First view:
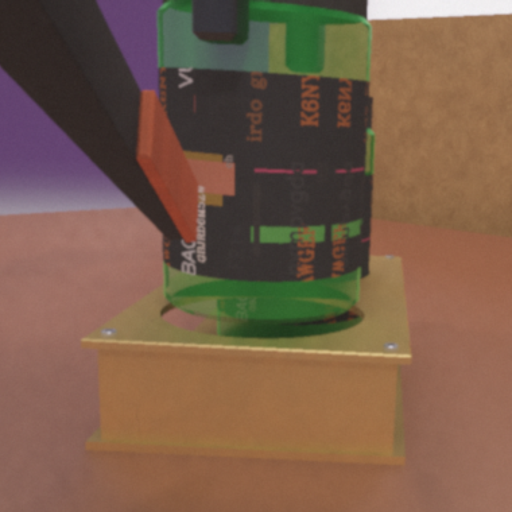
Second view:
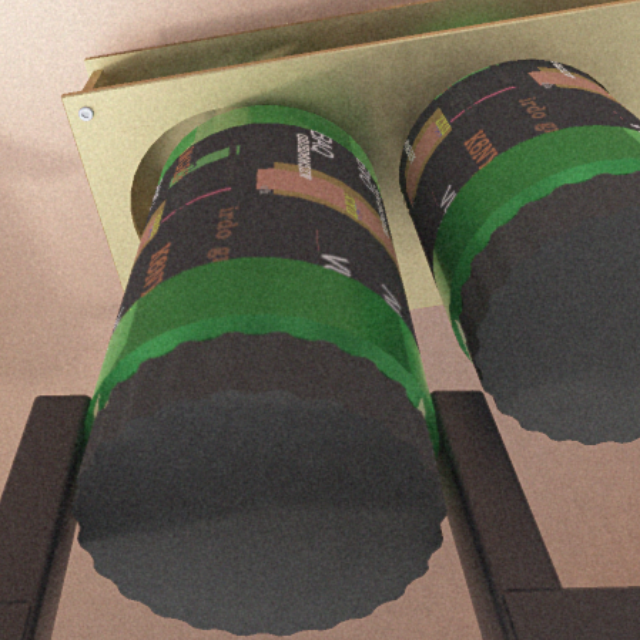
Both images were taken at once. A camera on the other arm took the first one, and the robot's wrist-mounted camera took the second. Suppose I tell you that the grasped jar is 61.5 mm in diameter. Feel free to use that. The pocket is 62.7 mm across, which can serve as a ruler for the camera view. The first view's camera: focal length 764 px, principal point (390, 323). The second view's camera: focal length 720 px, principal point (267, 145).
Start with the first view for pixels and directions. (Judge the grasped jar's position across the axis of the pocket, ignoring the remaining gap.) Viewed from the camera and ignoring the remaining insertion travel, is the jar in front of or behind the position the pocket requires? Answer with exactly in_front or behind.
behind

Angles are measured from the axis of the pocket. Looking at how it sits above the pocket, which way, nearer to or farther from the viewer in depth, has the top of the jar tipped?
Toward the viewer
